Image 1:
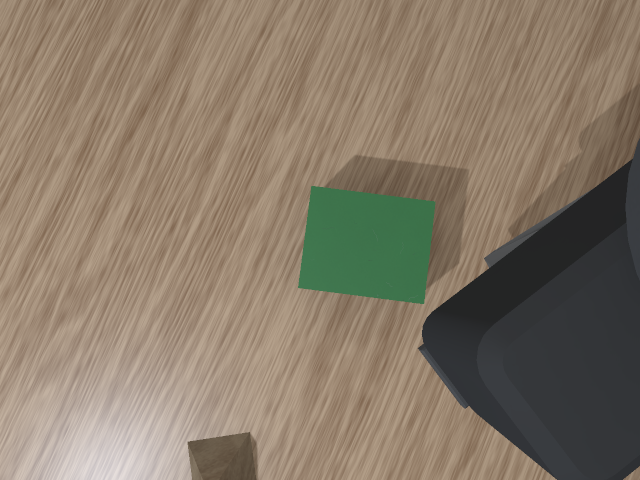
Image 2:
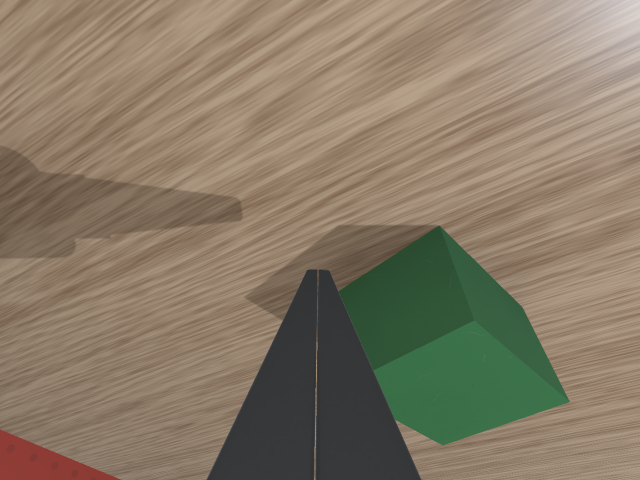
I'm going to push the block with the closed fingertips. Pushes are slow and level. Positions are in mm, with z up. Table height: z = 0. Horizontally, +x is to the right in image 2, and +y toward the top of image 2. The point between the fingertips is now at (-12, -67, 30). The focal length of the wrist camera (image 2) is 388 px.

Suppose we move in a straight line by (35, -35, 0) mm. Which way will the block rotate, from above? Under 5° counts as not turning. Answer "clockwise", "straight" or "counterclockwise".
straight

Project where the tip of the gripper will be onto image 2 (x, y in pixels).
(427, 354)

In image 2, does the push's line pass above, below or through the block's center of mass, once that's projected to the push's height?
Through it
